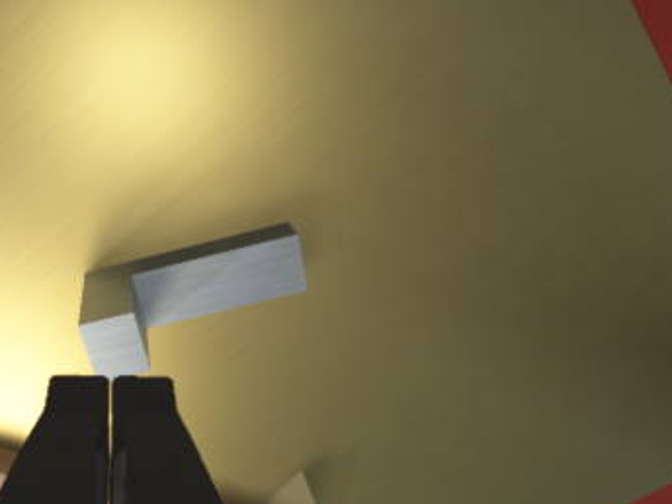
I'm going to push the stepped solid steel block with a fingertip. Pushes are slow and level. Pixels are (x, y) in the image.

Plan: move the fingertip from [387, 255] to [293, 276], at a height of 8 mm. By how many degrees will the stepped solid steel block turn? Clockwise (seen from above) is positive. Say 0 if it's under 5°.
0
